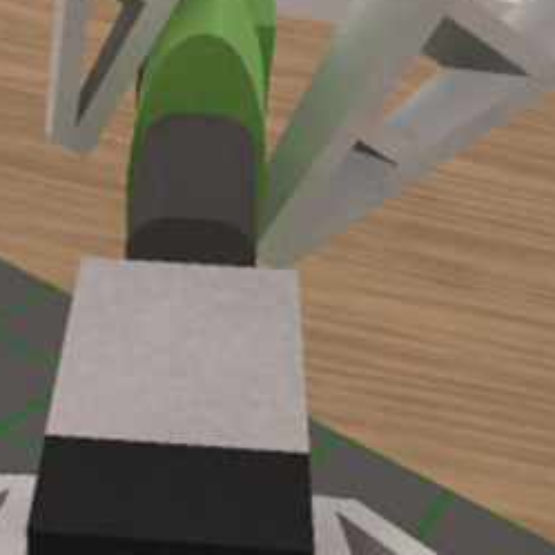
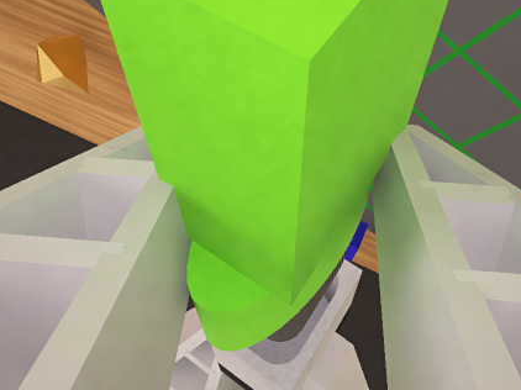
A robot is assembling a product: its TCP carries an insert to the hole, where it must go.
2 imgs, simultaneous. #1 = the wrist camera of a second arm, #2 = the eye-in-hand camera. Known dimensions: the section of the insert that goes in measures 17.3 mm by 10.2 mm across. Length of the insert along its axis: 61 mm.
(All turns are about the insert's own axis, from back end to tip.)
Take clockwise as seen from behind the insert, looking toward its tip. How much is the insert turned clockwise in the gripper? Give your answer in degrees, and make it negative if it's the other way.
+30
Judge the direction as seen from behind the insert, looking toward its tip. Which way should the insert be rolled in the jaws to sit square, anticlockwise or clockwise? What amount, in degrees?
30° anticlockwise
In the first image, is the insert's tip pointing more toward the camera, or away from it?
Toward
